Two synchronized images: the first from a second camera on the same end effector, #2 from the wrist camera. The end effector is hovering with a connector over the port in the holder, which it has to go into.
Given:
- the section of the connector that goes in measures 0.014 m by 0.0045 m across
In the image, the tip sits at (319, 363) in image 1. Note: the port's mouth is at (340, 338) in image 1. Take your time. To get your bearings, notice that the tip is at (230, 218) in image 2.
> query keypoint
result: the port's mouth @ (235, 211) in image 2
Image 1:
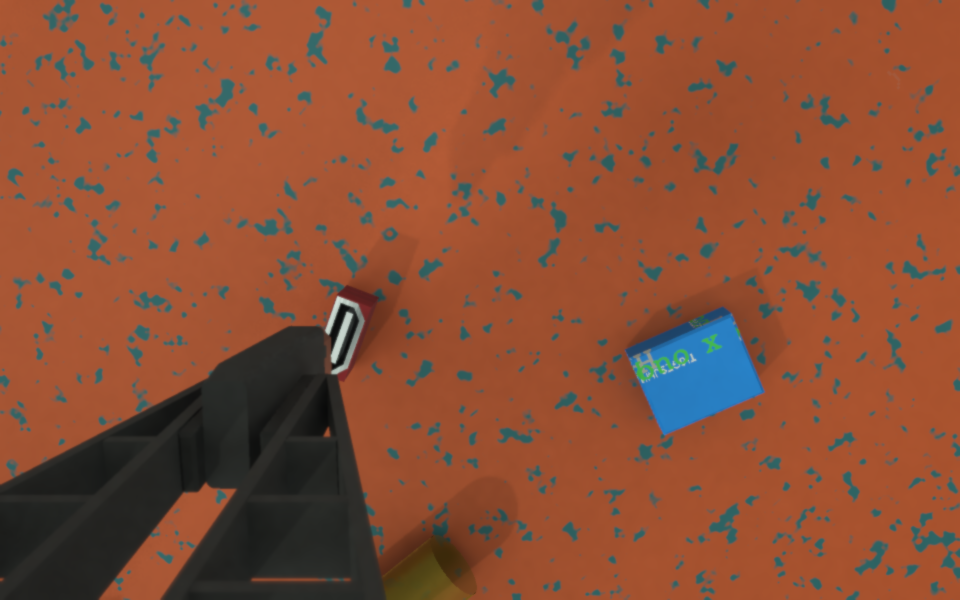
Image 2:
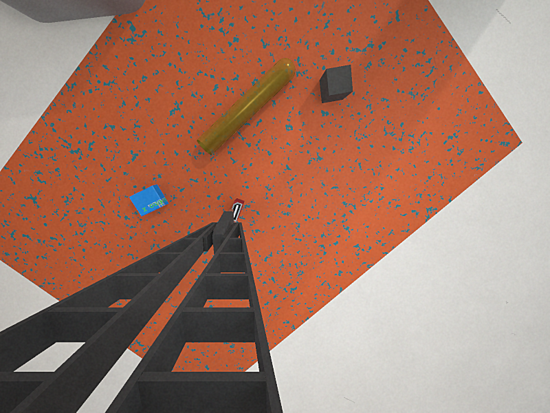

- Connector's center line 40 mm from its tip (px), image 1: (241, 423)
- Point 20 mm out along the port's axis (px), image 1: (319, 363)
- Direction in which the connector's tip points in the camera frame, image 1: [0.08, -0.14, 0.99]
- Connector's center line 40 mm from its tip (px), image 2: (220, 242)
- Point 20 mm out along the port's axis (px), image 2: (230, 218)
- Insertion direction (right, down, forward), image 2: [-0.02, -0.23, 0.97]
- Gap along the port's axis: 19.7 mm
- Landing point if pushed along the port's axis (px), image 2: (235, 211)
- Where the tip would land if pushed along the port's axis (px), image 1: (339, 338)
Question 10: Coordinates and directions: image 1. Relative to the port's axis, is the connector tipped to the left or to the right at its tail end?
Left
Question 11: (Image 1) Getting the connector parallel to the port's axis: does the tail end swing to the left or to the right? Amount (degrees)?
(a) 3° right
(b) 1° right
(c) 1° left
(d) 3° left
a
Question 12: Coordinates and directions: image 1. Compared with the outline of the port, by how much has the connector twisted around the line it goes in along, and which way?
Anticlockwise, 21°.
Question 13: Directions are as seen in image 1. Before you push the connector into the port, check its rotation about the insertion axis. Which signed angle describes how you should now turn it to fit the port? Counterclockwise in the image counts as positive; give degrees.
-21°
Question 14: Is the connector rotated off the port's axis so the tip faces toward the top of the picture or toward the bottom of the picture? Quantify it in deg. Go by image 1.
Down, 3°
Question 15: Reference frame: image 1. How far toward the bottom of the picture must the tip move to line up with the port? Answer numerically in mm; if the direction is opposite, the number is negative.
0.0
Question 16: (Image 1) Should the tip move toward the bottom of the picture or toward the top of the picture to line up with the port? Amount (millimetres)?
0.0 mm
